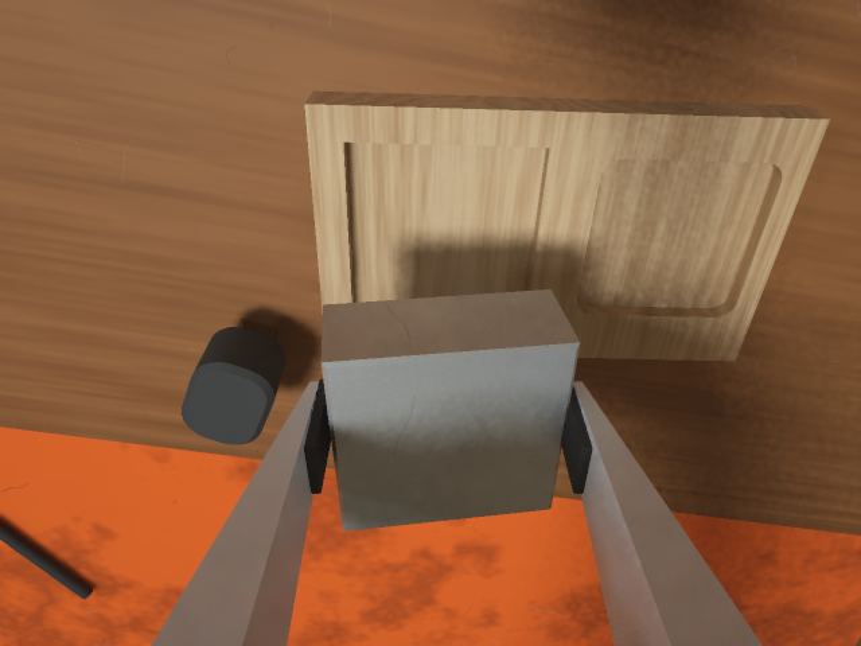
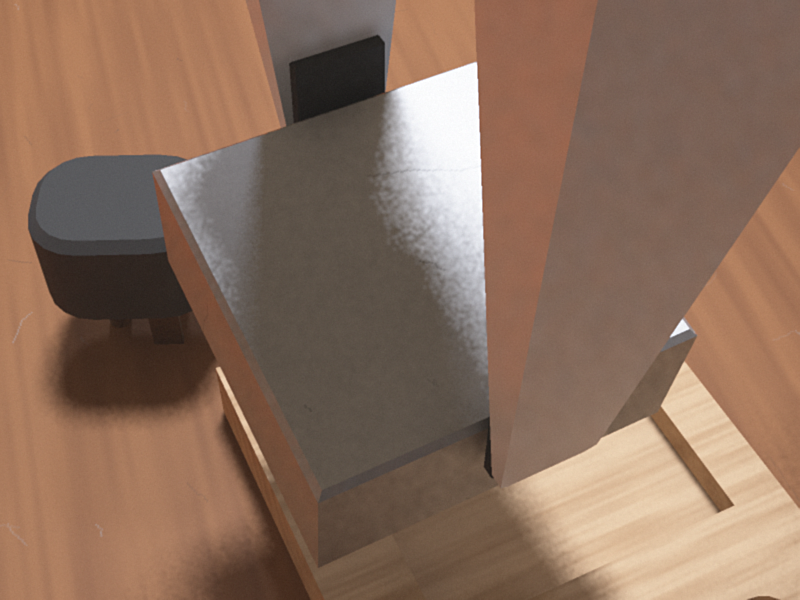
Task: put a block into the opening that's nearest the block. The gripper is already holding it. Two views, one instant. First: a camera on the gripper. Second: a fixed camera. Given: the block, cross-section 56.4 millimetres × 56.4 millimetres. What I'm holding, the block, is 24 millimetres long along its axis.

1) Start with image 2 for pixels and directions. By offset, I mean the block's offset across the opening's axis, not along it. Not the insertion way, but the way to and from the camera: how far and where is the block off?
11 mm too close to the camera

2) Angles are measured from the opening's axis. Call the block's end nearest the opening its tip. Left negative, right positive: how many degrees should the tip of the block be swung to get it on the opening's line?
3°

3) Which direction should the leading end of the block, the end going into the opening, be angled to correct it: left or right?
right

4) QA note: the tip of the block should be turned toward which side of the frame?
Right

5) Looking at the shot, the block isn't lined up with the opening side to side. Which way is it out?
Left

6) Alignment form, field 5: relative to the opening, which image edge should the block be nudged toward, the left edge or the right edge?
Right edge

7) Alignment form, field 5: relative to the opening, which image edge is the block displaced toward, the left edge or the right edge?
Left edge

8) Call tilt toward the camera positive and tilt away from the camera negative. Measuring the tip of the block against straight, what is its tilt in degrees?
-6°

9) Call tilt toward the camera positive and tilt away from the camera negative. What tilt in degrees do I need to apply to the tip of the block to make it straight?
+6°

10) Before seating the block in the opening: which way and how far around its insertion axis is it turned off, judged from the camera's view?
counterclockwise 2°

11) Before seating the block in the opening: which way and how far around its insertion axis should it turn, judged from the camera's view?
clockwise 2°

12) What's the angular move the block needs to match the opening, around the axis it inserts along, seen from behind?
2 degrees clockwise
